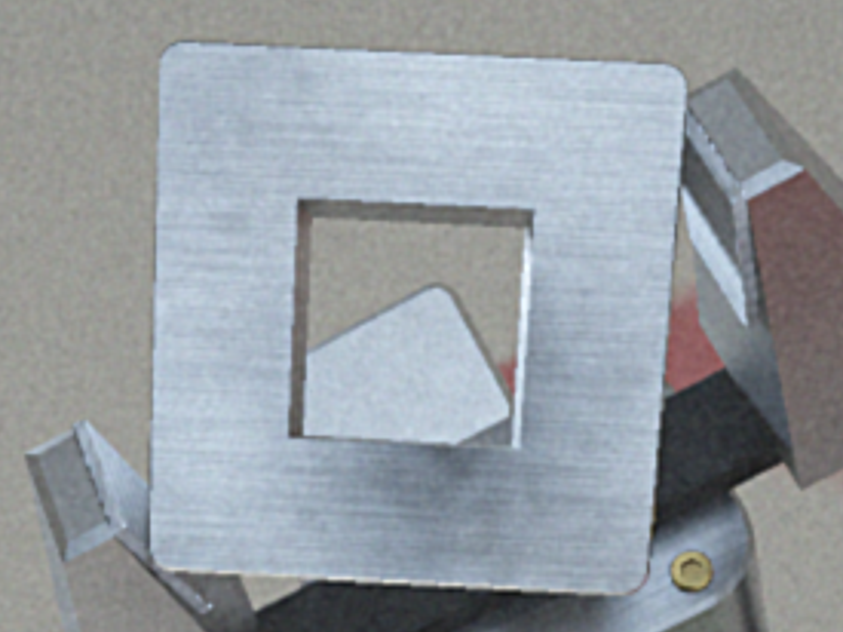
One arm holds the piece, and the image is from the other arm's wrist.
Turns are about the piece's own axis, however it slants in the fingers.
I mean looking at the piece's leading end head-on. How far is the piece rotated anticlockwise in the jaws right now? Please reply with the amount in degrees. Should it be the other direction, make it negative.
-30.4
